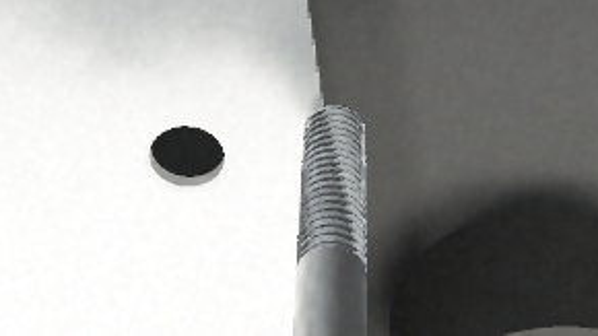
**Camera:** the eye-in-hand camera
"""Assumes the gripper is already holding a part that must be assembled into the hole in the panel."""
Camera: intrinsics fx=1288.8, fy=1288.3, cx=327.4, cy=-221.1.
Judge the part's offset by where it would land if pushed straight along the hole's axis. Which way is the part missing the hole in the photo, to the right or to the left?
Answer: It's missing it to the right.

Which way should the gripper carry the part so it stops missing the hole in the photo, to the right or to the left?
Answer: It should carry it to the left.

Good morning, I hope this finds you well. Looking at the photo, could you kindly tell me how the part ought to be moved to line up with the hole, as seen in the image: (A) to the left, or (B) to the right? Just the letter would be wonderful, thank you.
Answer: A

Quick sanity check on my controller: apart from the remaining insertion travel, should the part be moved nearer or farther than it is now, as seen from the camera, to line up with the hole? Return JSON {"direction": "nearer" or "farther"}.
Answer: {"direction": "farther"}
